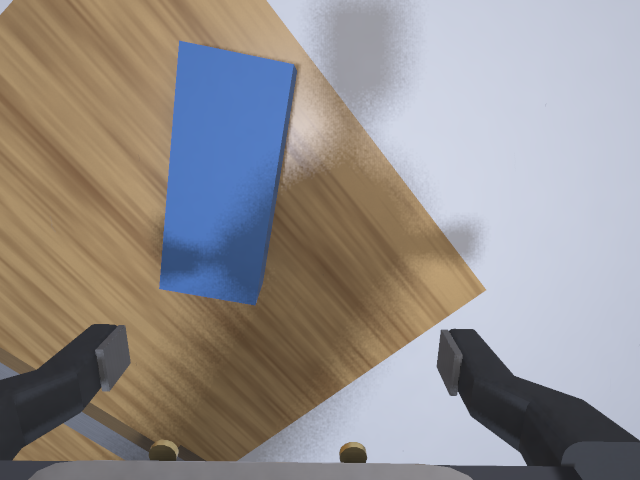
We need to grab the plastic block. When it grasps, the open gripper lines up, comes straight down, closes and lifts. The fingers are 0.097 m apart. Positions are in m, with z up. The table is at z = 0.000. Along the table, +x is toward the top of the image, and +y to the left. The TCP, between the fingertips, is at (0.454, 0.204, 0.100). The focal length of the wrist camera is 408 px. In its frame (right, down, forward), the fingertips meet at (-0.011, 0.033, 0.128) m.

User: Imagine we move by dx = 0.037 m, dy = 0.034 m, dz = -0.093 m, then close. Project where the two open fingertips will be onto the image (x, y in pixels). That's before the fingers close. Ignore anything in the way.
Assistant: (132, 178) and (325, 181)

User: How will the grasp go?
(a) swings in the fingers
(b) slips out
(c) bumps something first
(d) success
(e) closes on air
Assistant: d
